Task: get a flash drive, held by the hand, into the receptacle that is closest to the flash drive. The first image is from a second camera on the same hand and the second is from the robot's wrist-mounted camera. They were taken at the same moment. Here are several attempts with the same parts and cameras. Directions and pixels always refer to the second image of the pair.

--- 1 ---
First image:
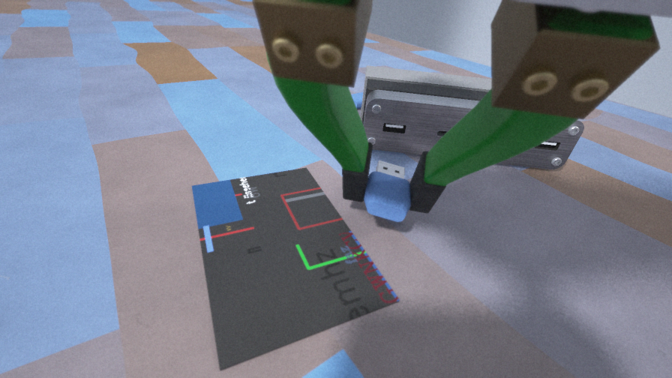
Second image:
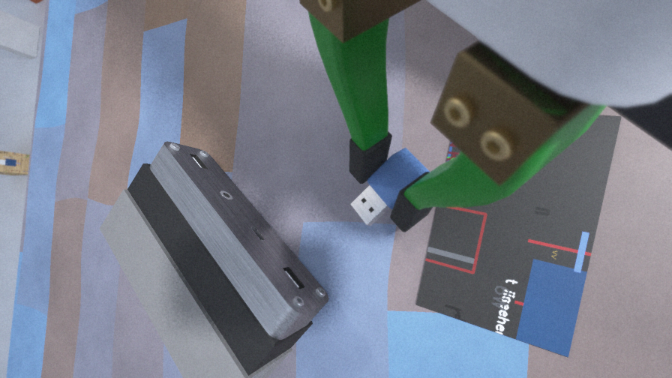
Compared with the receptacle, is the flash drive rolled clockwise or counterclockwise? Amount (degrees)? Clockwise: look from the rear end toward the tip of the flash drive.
clockwise, 8°
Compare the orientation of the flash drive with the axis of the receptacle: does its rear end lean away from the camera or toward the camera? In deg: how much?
toward, 1°
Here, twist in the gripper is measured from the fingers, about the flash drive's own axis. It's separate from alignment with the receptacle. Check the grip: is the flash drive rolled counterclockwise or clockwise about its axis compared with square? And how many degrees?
clockwise, 8°
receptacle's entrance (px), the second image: (293, 277)
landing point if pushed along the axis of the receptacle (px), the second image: (301, 283)

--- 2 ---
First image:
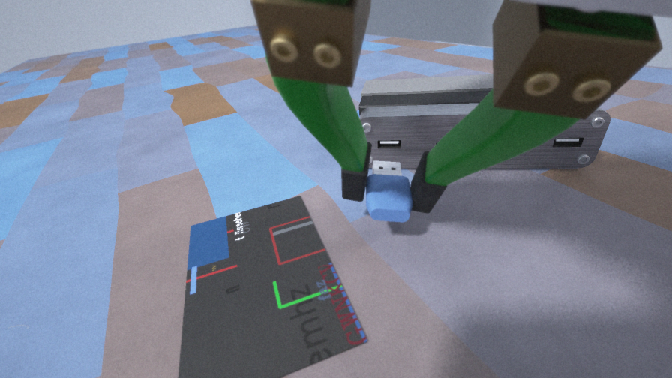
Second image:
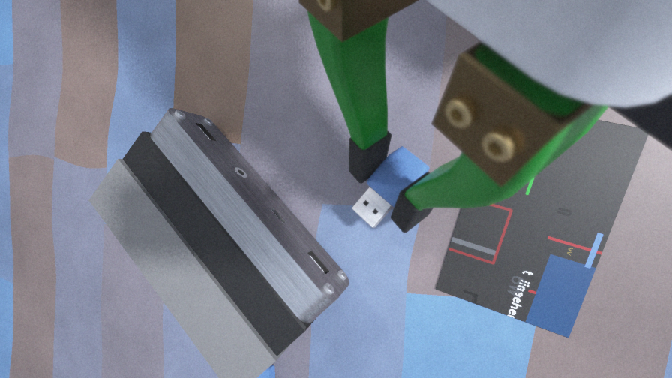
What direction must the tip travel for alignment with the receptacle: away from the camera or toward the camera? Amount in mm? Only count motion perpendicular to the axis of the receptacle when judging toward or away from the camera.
away, 4 mm
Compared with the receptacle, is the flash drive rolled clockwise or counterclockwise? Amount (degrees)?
clockwise, 8°
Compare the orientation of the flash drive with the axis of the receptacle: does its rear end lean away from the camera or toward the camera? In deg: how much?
away, 6°
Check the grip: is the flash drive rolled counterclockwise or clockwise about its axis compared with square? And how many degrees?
counterclockwise, 2°
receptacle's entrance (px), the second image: (318, 262)
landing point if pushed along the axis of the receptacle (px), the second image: (314, 264)

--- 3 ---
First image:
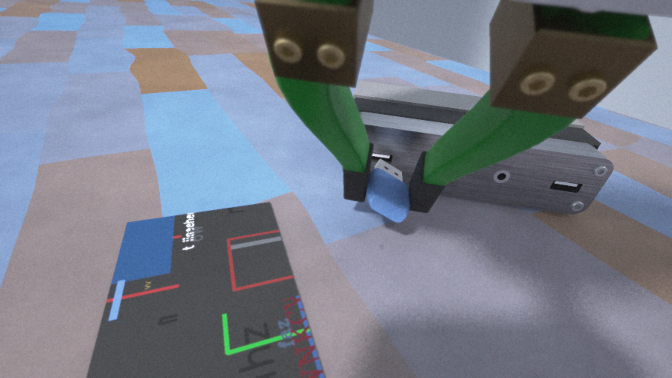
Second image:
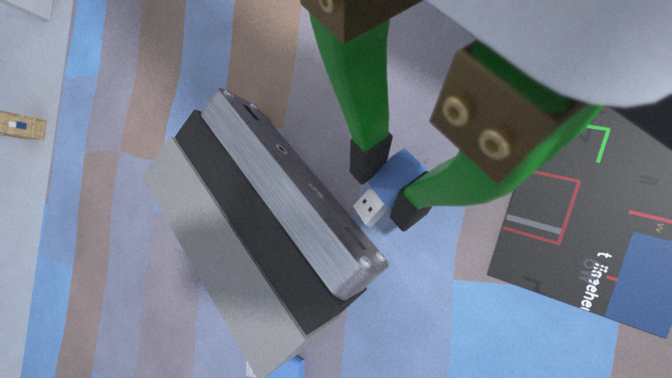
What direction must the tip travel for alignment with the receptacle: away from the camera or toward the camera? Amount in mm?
toward, 2 mm
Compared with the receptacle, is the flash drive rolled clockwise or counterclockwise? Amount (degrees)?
clockwise, 25°
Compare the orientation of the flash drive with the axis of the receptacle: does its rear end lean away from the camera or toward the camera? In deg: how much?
toward, 2°
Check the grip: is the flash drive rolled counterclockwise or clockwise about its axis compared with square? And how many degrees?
clockwise, 25°
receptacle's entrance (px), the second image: (355, 238)
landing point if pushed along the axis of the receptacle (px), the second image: (348, 229)

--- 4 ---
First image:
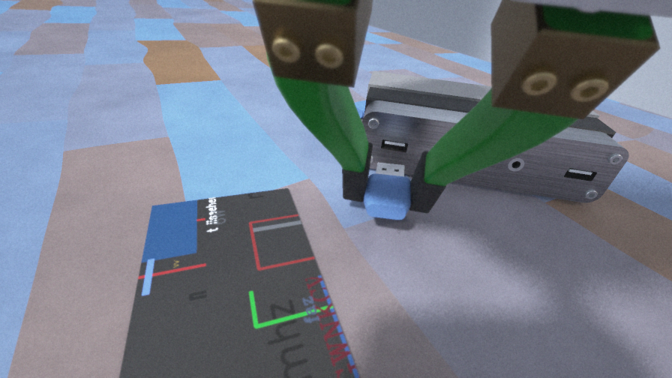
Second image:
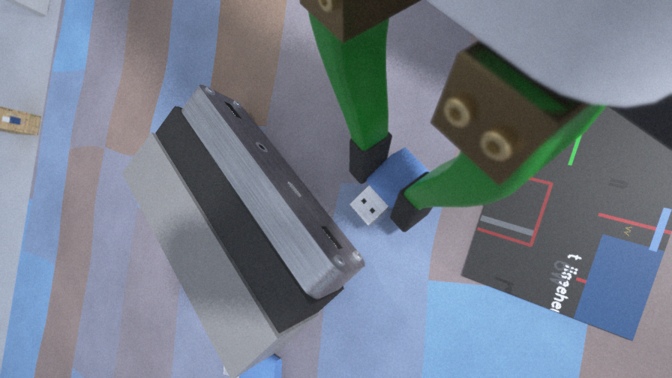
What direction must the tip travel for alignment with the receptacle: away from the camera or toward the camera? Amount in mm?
toward, 4 mm
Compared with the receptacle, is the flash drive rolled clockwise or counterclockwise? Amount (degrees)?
counterclockwise, 4°
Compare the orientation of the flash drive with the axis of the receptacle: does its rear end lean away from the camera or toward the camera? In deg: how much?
0°
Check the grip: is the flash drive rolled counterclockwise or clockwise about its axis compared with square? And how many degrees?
counterclockwise, 4°
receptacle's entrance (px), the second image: (331, 237)
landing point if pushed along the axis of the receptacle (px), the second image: (336, 237)

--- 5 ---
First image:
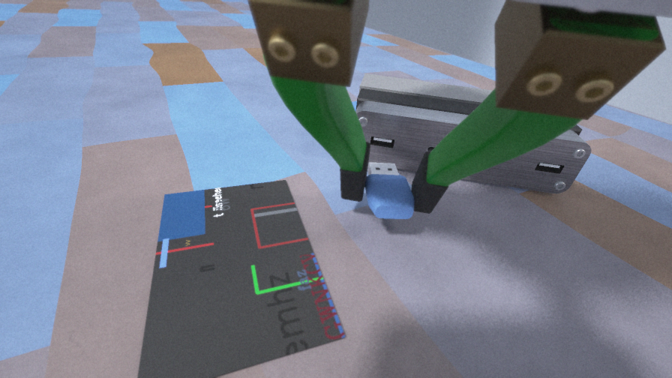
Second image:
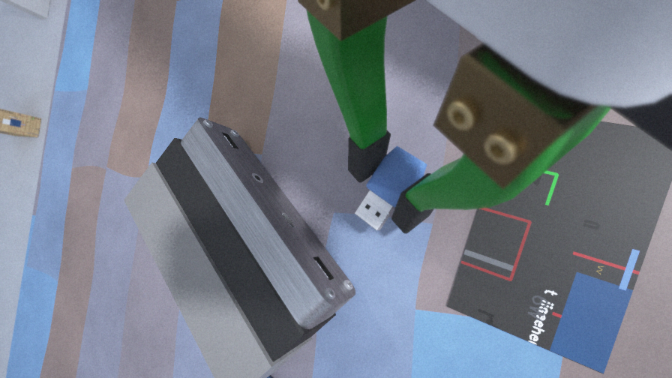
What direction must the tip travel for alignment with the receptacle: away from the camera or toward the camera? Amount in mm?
away, 2 mm
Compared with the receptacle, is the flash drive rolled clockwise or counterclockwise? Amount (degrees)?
0°
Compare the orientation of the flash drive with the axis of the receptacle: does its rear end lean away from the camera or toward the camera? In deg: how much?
away, 3°
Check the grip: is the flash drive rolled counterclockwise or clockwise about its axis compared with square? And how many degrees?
0°
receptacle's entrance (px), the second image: (323, 267)
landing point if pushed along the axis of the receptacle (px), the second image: (320, 266)

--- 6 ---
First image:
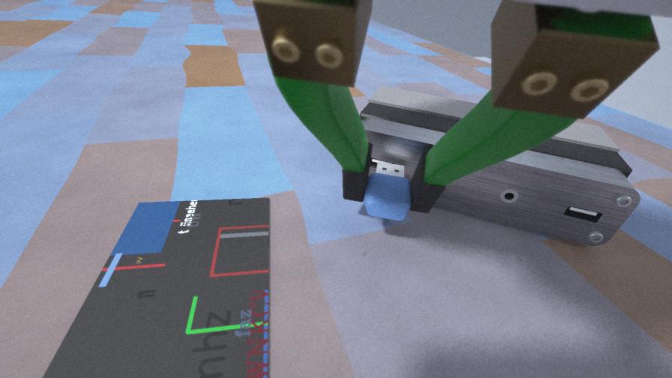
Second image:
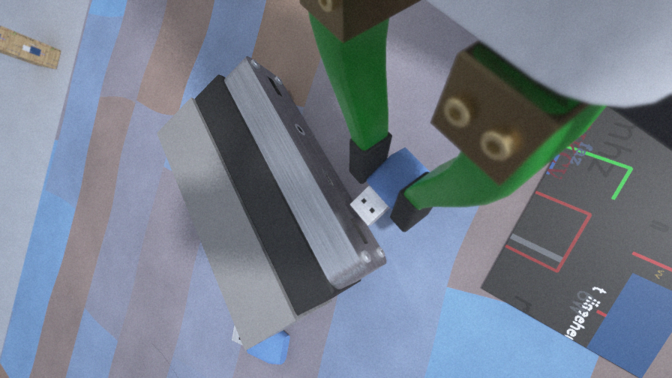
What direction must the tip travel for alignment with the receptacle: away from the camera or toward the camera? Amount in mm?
away, 1 mm
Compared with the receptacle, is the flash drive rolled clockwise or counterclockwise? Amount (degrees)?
0°
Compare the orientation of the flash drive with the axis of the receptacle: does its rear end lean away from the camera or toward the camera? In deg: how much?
away, 2°
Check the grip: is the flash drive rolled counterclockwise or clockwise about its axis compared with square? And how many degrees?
0°
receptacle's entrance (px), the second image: (359, 230)
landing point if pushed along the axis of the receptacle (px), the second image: (351, 221)
